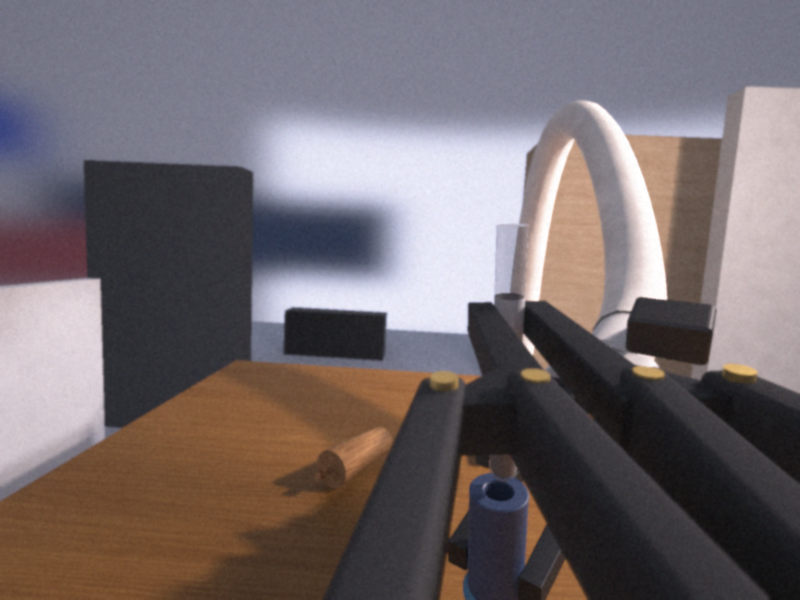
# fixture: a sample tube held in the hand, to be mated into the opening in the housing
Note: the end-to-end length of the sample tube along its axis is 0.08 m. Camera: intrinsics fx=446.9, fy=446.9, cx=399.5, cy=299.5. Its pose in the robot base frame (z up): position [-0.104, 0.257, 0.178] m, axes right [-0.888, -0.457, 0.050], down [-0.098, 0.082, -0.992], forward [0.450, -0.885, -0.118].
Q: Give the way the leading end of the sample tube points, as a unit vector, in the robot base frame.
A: [0.00, -0.16, -0.99]

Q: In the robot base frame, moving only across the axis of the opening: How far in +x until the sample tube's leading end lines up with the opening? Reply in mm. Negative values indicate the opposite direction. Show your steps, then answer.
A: Move right ≈ -0.9 mm, along [-0.97, -0.23, 0.04]
Move away from the camera ≈ -2.4 mm, along [0.24, -0.96, 0.16]
x: -0.9 × -0.97 + -2.4 × 0.24 = 0.3 mm
Final answer: 0.3

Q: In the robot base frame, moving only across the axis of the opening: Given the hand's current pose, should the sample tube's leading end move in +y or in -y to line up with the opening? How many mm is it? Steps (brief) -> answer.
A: Move right ≈ -0.9 mm, along [-0.97, -0.23, 0.04]
Move away from the camera ≈ -2.4 mm, along [0.24, -0.96, 0.16]
y: -0.9 × -0.23 + -2.4 × -0.96 = 2.5 mm
Final answer: 2.5 mm +y

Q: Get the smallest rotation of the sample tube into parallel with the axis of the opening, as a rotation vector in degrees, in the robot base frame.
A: [0, 0, 0]

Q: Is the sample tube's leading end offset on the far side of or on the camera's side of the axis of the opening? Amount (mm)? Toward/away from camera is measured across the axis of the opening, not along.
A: 2.4 mm to the far side

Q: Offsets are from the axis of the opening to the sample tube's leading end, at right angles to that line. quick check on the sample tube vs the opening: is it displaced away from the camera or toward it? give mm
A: away from the camera, 2.4 mm

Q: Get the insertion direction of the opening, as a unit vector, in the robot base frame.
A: [0.00, -0.16, -0.99]
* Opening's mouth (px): (498, 490)
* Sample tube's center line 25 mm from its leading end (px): (504, 408)
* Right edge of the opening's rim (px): (513, 492)
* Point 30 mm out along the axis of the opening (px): (501, 404)
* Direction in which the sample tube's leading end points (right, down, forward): [0.02, 0.97, 0.26]
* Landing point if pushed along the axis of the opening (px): (501, 485)
